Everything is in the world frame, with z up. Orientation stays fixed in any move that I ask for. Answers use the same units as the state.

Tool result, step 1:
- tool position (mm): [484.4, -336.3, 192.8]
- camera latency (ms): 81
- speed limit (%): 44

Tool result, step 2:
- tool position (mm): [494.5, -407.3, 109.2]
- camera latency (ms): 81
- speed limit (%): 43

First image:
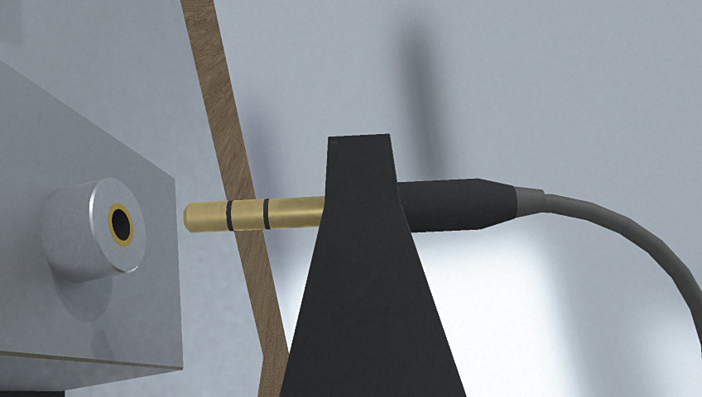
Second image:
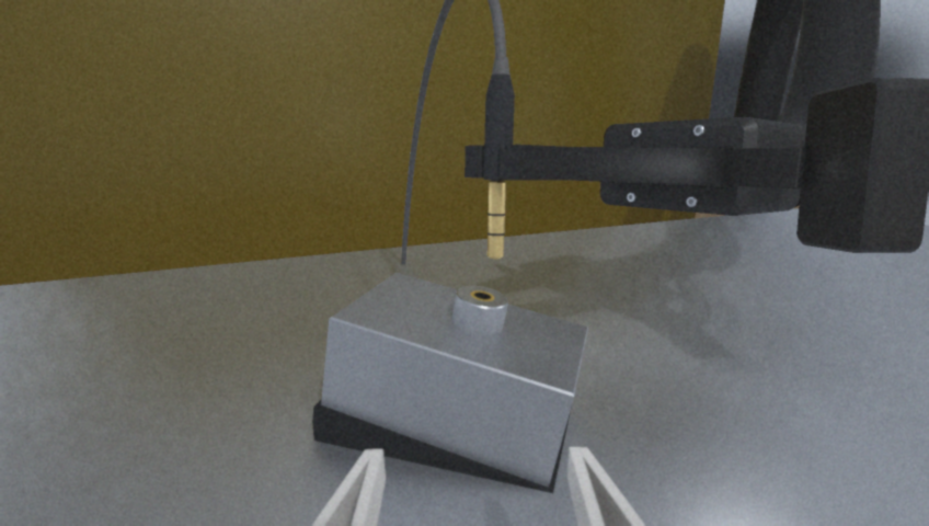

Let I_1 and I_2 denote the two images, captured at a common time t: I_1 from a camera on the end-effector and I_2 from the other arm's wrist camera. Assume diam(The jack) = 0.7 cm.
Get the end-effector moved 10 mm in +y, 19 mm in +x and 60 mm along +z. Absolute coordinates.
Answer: [513.5, -397.3, 169.2]
